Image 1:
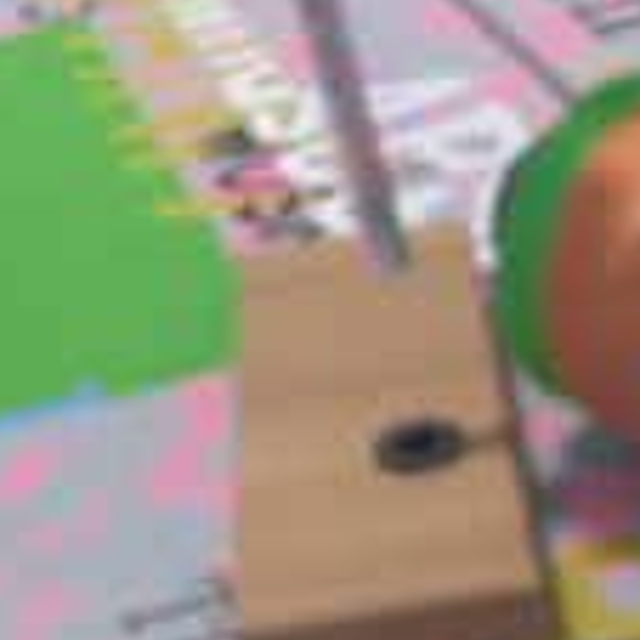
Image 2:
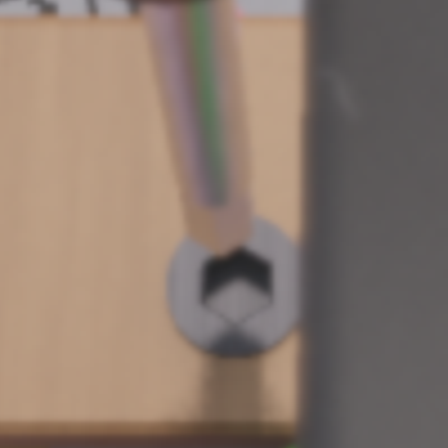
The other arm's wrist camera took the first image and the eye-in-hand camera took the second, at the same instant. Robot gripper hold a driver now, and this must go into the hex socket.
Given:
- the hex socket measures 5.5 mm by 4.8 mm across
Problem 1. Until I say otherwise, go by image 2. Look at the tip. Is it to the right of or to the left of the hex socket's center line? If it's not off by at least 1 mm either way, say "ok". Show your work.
Tip at [221, 220], hex socket at [236, 283]
Gap along the axis ≈ 20.4 mm
Pushed straight in, it lands at [236, 280]
Its miss has a component of 0.1 px to the left
Scale that way ≈ 14.08 px/mm
Offset = 0.1 / 14.08 = 0.0 mm
=> ok

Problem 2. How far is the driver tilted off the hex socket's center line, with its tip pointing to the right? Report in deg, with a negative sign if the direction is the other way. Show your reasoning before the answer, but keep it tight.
Tip at [221, 220]
30 mm back along its center line: [194, 45]
If it were straight, that would be at [191, 98]
The difference has a component of 1.9 px to the right
At about 19.15 px/mm, that's 1.9 / 19.15 = 0.1 mm
Its top leans asin(0.1 / 30) = 0° that way
=> 0

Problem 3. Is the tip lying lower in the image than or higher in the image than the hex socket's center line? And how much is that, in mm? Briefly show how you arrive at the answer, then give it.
Tip at [221, 220], hex socket at [236, 283]
Gap along the axis ≈ 20.4 mm
Pushed straight in, it lands at [236, 280]
Its miss has a component of 2.8 px toward the top of the picture
Scale that way ≈ 14.2 px/mm
Offset = 2.8 / 14.2 = 0.2 mm
=> Higher, 0.2 mm

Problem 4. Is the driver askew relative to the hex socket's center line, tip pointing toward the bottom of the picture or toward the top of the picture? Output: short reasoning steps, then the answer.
Tip at [221, 220]
30 mm back along its center line: [194, 45]
If it were straight, that would be at [191, 98]
The difference has a component of 53.5 px toward the top of the picture
At about 18.66 px/mm, that's 53.5 / 18.66 = 2.9 mm
Its top leans asin(2.9 / 30) = 6° that way, so its tip points toward the bottom of the picture
=> Down

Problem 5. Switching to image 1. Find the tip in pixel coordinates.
[390, 272]

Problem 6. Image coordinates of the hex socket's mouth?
[418, 441]

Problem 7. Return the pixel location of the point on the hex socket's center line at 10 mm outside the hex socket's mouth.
[406, 359]

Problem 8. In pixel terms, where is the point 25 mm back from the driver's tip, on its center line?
[333, 54]

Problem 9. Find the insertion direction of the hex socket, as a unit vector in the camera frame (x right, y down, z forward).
[0.10, 0.92, 0.38]

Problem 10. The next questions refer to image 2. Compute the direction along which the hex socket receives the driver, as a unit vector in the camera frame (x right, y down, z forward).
[0.00, 0.40, 0.92]

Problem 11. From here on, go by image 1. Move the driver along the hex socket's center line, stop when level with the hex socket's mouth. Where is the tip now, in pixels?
[416, 441]
